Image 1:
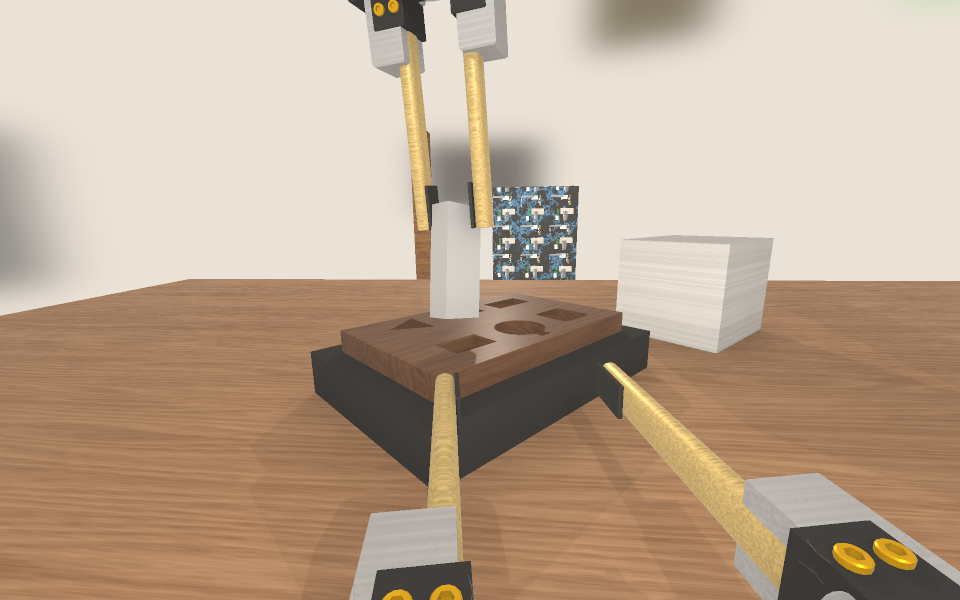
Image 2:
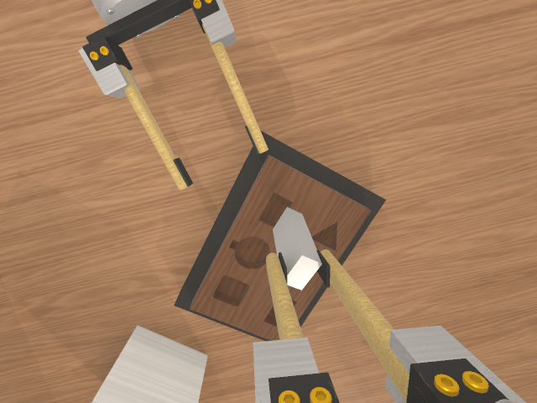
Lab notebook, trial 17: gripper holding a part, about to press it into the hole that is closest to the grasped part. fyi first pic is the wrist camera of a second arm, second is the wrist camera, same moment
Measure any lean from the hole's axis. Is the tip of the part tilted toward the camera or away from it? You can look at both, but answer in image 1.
toward
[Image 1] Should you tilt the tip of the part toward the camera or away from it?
away
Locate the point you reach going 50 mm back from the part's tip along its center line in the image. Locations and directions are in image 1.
(456, 230)
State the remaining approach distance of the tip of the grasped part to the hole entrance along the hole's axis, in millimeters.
13.4 mm
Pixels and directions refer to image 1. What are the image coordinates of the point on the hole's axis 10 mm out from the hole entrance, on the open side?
(465, 326)
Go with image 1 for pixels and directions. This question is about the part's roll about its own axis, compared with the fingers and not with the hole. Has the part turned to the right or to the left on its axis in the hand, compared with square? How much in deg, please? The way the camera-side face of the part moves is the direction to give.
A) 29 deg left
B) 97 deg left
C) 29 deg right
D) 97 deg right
A
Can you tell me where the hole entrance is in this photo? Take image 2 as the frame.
(275, 211)
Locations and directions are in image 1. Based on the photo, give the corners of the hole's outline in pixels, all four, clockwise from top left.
(436, 345), (473, 334), (494, 341), (457, 353)
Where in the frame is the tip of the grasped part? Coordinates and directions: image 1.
(454, 317)
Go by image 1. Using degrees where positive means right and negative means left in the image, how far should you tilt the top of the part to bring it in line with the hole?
-2°
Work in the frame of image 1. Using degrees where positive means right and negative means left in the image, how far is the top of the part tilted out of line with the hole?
2°
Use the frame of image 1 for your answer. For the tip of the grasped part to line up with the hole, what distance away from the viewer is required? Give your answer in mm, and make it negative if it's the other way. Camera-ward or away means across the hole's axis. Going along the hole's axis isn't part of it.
-8.0
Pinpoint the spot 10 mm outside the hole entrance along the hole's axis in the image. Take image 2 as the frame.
(276, 215)
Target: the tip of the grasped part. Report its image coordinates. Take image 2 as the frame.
(287, 221)
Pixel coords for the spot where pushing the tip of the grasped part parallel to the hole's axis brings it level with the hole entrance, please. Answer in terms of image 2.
(285, 216)
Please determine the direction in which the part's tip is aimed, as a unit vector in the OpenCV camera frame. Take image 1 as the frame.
[-0.02, 1.00, 0.04]
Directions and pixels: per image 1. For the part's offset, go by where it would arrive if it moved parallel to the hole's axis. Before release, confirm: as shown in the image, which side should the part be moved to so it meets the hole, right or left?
Right
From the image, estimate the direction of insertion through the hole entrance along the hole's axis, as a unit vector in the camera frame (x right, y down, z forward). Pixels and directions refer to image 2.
[-0.05, -0.29, 0.95]
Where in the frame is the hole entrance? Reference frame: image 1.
(466, 343)
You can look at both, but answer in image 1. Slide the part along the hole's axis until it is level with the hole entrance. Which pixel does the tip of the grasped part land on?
(455, 339)
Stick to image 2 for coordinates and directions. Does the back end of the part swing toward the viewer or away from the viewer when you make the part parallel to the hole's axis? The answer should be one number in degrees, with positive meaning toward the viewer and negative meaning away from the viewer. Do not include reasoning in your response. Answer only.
10
